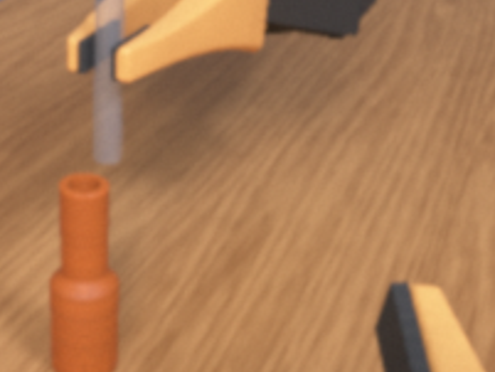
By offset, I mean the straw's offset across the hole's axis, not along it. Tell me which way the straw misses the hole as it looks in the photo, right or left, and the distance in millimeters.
Right, 7.3 millimeters
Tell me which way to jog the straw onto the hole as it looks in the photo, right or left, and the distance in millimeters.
Left, 7.3 millimeters
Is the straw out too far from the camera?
Yes
